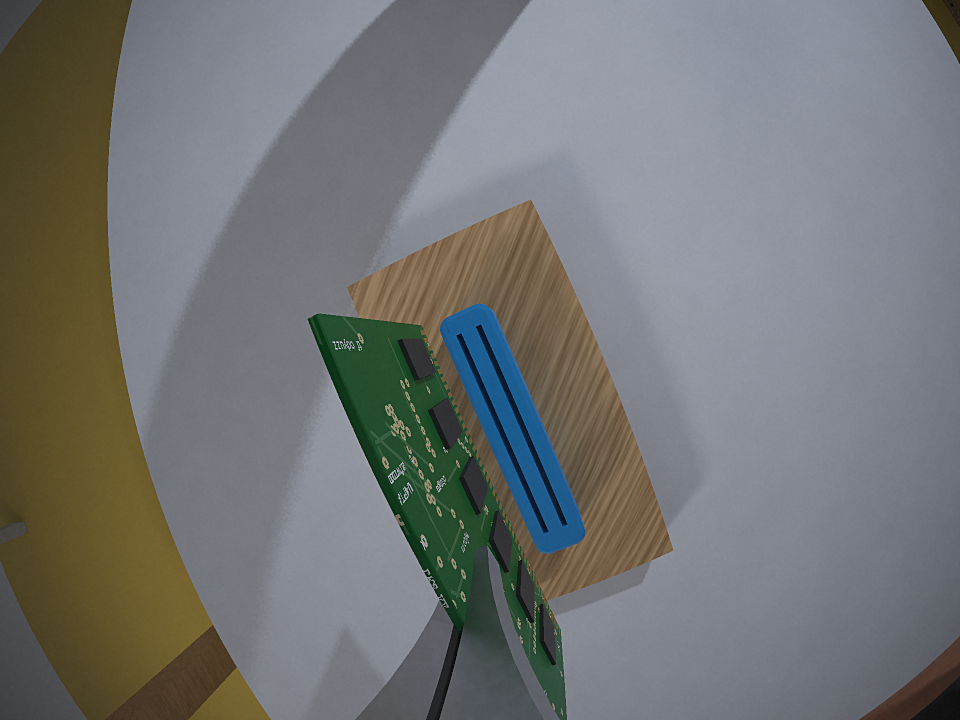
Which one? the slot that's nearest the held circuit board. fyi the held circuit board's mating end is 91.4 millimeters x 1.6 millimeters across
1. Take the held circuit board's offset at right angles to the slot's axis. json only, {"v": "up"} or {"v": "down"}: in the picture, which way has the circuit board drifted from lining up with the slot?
{"v": "up"}
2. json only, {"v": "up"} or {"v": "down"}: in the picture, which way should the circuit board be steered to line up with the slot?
{"v": "down"}
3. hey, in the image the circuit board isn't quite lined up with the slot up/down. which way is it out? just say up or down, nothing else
up
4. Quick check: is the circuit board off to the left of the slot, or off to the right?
It's off to the right.
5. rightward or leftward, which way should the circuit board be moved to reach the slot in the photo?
leftward
